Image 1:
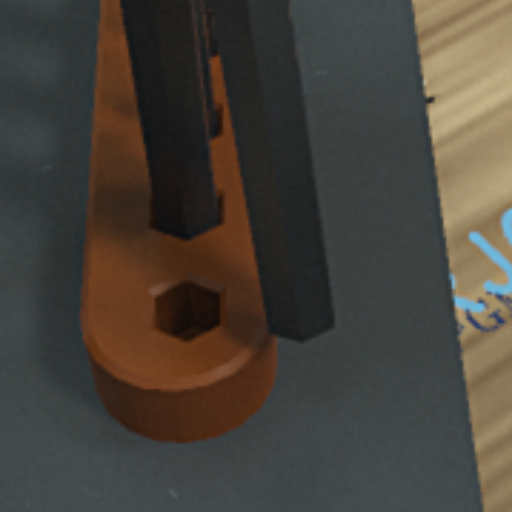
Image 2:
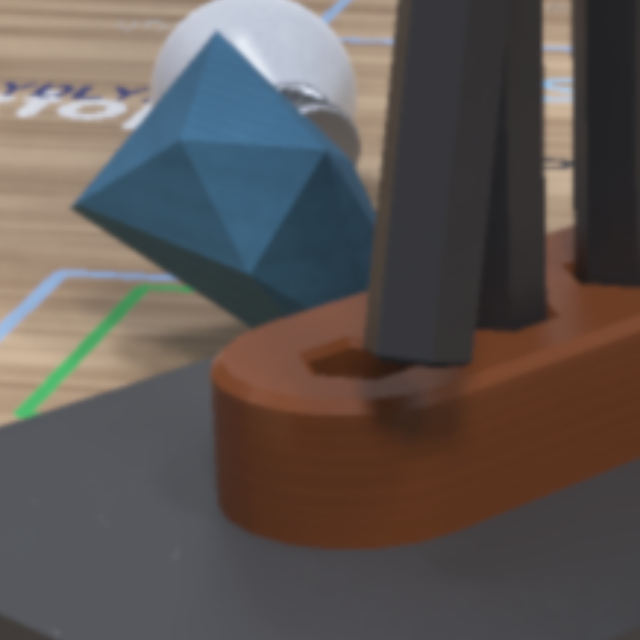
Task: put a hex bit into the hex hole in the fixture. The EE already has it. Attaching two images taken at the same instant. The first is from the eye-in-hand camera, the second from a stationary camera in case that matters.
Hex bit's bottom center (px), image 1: (301, 321)
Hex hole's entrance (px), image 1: (186, 306)
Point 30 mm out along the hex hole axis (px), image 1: (159, 135)
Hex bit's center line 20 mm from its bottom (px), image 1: (278, 177)
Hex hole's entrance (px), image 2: (362, 357)
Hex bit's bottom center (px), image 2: (416, 360)
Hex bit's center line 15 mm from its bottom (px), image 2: (436, 166)
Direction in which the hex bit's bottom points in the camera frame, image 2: [-0.11, 0.98, 0.14]
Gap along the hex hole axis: 5.0 mm
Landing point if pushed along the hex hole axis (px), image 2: (418, 421)
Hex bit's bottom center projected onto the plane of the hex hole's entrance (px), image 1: (303, 346)
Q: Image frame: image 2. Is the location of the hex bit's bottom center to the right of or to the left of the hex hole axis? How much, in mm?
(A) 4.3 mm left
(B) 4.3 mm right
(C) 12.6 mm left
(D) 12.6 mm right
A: B
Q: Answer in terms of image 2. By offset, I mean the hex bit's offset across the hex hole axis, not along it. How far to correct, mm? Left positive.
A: 4.3 mm
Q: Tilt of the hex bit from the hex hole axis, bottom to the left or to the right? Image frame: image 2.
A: Left
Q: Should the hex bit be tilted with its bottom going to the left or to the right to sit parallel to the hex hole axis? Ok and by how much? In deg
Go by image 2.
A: 8 degrees right
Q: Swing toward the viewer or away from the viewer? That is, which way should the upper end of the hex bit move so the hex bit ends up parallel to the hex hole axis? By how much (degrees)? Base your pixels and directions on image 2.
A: 13 degrees toward
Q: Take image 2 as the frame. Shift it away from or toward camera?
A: Away
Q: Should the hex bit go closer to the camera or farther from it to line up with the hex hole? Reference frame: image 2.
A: Farther
